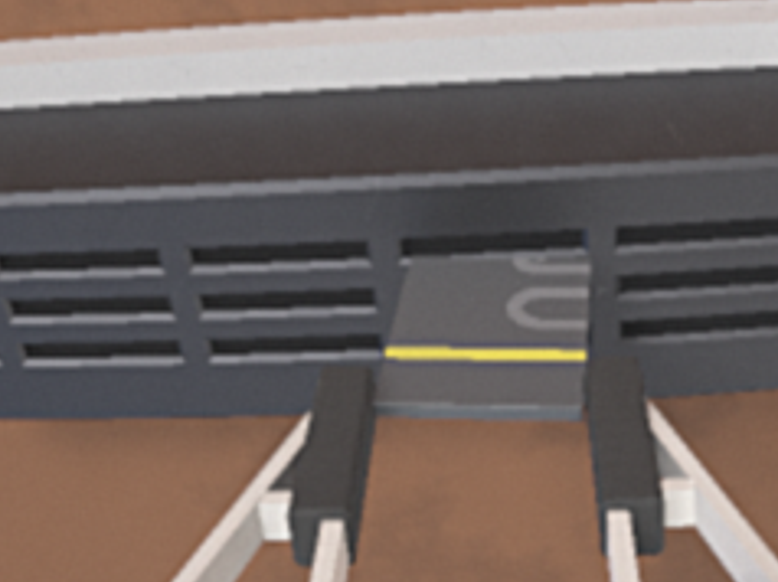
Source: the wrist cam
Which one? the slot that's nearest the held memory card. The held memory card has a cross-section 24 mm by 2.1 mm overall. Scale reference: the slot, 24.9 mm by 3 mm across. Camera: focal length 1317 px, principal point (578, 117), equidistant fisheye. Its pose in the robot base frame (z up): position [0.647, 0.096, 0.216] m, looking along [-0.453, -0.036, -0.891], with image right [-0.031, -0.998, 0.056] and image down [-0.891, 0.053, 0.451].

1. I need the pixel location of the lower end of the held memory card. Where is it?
(500, 263)
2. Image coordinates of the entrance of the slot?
(492, 246)
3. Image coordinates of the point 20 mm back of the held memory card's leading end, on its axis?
(486, 351)
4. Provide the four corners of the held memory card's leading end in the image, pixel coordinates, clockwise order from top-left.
(411, 255), (590, 257), (590, 270), (413, 269)
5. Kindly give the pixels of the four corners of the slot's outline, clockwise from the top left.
(399, 242), (583, 232), (583, 251), (402, 260)
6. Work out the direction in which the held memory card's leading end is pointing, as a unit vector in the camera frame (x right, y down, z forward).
[0.04, -0.44, 0.90]
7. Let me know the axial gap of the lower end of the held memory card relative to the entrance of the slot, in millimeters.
3.8
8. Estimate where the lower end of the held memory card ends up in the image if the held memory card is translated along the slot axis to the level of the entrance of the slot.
(500, 248)
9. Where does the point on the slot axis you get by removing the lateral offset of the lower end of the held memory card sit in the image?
(492, 262)
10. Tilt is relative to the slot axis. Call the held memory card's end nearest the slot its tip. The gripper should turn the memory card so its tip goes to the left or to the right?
So the tip goes to the left.
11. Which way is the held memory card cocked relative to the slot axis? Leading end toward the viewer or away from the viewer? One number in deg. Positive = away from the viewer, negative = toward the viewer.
1
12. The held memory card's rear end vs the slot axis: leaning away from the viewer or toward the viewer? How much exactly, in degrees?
1° toward
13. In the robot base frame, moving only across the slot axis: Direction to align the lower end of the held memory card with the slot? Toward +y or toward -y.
+y
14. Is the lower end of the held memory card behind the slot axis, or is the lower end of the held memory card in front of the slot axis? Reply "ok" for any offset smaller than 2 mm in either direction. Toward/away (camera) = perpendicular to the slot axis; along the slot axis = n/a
ok
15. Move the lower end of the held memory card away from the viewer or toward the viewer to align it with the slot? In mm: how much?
0.2 mm toward
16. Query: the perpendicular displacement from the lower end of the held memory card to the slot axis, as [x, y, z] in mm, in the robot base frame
[0.3, 1.2, 0.0]
